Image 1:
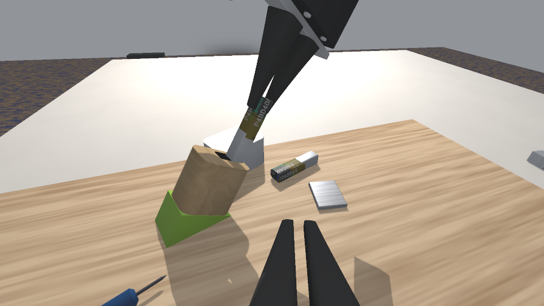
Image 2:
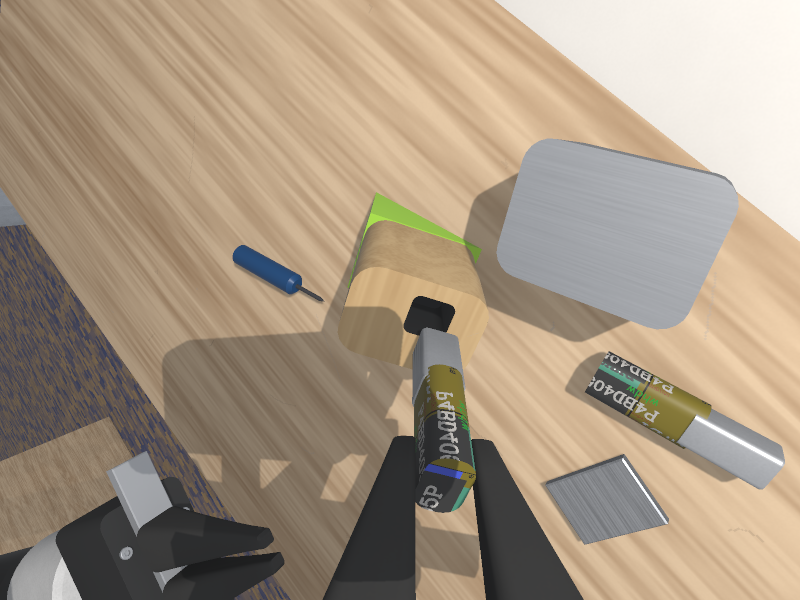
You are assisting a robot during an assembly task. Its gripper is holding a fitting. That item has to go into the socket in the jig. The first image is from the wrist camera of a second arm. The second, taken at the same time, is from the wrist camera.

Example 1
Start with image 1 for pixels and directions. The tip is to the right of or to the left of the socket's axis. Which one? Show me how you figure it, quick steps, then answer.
Tip at (234, 159), socket at (224, 156)
Gap along the axis ≈ 2.3 mm
Pushed straight in, it lands at (233, 161)
Its miss has a component of 10.3 px to the right
Scale that way ≈ 1.24 px/mm
Offset = 10.3 / 1.24 = 8.3 mm
Answer: Right

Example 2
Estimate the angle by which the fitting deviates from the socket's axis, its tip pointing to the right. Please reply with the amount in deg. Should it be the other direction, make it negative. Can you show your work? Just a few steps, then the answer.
Tip at (234, 159)
50 mm back along its center line: (261, 103)
If it were straight, that would be at (261, 103)
The difference has a component of 0.0 px to the right
At about 1.3 px/mm, that's 0.0 / 1.3 = 0.0 mm
Its rear end leans asin(0.0 / 50) = 0° that way
Answer: 0

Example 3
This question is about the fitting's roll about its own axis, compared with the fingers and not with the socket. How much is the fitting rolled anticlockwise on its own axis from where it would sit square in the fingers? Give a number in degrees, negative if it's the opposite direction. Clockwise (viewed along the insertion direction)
-15

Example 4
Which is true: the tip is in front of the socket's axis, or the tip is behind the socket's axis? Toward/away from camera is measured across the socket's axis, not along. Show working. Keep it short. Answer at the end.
Image 1: tip at (234, 159), socket at (224, 156)
Image 2: tip at (435, 346), socket at (429, 318)
Let g be the gap along the axis, d the offset away from image 1's camera, and s the offset to the right in image 1
s ≈ 8.3 mm
In image 1 it looks 1.3 mm out along the axis: 0.96 g + 0.29 d - 0.01 s = 1.3
In image 2 it looks 1.5 mm across the axis (right is positive): 0.87 d + 0.5 s = 1.5
Solving: g = 2.4 mm, d = -3.0 mm
Answer: In front

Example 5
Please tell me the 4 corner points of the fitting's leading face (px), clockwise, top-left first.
(225, 154), (236, 156), (243, 163), (232, 161)

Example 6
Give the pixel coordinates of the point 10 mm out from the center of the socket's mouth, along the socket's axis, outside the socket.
(229, 145)

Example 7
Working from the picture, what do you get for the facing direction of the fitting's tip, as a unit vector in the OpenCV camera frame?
[-0.45, 0.88, 0.17]

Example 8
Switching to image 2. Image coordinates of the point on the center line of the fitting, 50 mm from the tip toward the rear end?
(443, 468)

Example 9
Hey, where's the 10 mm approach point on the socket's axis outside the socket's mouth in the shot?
(429, 335)

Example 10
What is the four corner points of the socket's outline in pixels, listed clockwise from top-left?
(415, 293), (457, 306), (442, 342), (401, 330)

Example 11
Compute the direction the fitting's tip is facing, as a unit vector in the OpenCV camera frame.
[0.03, -0.46, 0.89]

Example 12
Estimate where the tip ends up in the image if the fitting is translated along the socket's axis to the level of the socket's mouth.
(435, 342)

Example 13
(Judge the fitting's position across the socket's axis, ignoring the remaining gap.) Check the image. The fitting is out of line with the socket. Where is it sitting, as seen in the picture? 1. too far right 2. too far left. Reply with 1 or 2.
1

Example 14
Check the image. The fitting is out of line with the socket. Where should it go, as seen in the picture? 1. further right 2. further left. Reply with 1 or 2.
2
